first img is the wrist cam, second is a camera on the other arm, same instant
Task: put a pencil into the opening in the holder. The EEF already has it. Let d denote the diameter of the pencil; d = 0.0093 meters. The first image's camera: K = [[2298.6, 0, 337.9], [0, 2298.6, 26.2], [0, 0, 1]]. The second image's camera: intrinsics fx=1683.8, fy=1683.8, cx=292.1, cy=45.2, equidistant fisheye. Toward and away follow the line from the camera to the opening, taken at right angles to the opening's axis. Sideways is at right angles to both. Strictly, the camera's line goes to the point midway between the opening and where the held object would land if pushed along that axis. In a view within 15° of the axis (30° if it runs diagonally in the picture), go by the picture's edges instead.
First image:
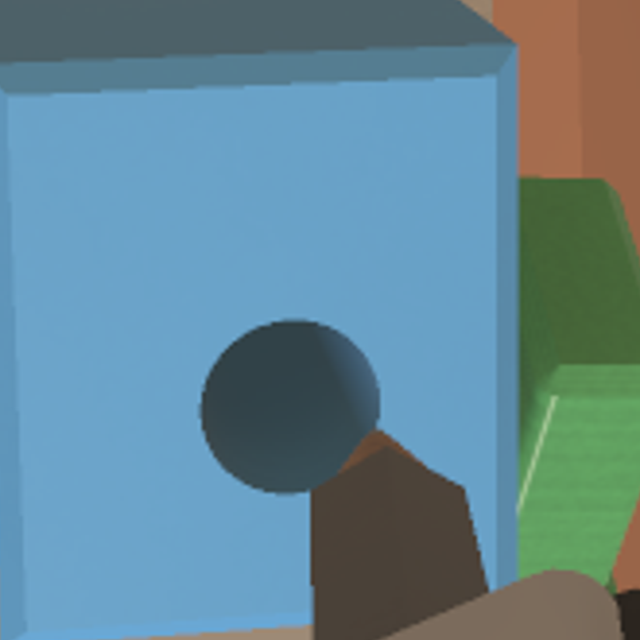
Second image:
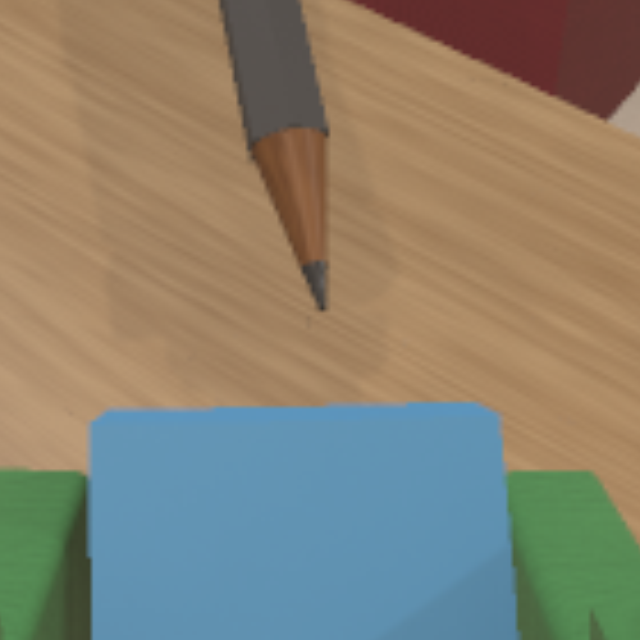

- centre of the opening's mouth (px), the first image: [290, 407]
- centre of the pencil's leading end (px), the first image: [376, 435]
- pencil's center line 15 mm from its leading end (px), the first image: [385, 512]
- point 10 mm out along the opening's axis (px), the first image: [311, 459]
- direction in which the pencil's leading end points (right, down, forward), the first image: [-0.02, -0.10, 1.00]
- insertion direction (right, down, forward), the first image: [-0.15, -0.16, 0.98]
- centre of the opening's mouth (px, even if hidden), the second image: [300, 445]
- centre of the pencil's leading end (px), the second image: [323, 308]
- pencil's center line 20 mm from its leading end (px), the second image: [286, 134]
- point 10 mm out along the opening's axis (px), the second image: [295, 345]
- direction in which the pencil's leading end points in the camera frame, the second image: [0.18, 0.85, -0.50]
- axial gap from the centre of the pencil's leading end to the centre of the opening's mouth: 1.5 cm
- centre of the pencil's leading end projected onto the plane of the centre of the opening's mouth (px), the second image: [331, 451]
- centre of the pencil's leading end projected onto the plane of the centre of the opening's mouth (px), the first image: [340, 361]

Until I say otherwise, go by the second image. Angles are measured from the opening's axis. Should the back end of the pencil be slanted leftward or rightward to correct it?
It should be slanted rightward.

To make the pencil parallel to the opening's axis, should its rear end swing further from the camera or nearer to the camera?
nearer

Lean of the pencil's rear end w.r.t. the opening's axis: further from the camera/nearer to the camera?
further

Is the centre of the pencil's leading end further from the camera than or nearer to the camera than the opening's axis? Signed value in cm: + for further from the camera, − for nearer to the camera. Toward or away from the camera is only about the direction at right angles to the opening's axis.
+0.3

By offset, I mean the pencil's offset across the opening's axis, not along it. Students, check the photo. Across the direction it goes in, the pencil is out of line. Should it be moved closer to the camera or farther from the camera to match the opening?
Closer
